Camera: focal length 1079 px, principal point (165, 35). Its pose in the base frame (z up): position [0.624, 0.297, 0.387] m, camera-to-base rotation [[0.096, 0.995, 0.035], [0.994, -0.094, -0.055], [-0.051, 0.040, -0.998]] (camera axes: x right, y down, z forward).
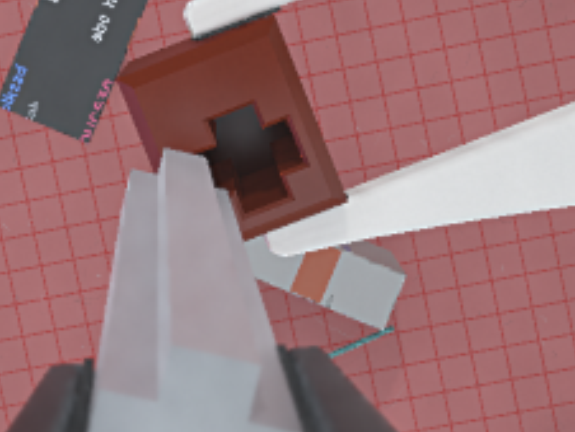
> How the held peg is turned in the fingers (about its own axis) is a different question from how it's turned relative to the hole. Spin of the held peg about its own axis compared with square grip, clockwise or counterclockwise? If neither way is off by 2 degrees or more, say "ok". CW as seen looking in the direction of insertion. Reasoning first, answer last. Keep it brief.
Across its tip, its midline runs from (126, 189) to (221, 211)
Square in the fingers, that would run from (125, 203) to (223, 196)
So it's rolled about 17° clockwise
Answer: Clockwise

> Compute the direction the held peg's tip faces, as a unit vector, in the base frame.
[-0.02, -0.06, -1.00]

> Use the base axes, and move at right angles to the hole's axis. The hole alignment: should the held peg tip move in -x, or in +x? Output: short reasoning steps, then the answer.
Move right ≈ 12.6 mm, along [0.10, 1.00, -0.02]
Move down in the image ≈ -4.9 mm, along [0.99, -0.10, -0.03]
x: 12.6 × 0.1 + -4.9 × 0.99 = -3.6 mm
Answer: -x

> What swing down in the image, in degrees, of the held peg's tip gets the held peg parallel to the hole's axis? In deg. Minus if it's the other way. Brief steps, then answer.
Tip at (174, 200)
50 mm back along its center line: (180, 287)
If it were straight, that would be at (162, 295)
The difference has a component of 7.9 px up in the image
At about 8.32 px/mm, that's 7.9 / 8.32 = 0.9 mm
Its tail end leans asin(0.9 / 50) = 1° that way, so its tip points down in the image
Answer: -1

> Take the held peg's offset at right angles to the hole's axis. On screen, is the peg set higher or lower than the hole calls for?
lower

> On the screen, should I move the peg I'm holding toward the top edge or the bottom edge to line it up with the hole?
top

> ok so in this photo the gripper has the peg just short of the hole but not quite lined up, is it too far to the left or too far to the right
too far to the left

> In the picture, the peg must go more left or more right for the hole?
More right

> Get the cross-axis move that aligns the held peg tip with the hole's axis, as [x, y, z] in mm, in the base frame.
[-3.7, 13.0, 0.0]

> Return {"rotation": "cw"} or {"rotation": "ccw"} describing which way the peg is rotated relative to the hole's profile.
{"rotation": "cw"}

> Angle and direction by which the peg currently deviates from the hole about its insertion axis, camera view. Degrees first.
35° clockwise

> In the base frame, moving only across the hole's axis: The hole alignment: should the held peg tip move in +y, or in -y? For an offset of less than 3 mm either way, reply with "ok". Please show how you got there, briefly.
Move right ≈ 12.6 mm, along [0.10, 1.00, -0.02]
Move down in the image ≈ -4.9 mm, along [0.99, -0.10, -0.03]
y: 12.6 × 1.0 + -4.9 × -0.1 = 13.1 mm
Answer: +y

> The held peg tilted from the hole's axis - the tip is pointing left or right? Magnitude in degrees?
Left, 2 degrees

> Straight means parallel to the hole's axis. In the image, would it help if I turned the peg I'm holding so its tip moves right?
Yes
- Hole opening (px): (248, 160)
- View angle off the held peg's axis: 12 degrees
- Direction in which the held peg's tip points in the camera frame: [-0.01, -0.05, 1.00]

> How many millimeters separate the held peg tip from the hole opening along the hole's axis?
Hard to tell from nearly end-on: about 1 to 21 mm. A look from the side would help.
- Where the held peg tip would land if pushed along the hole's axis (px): (175, 187)
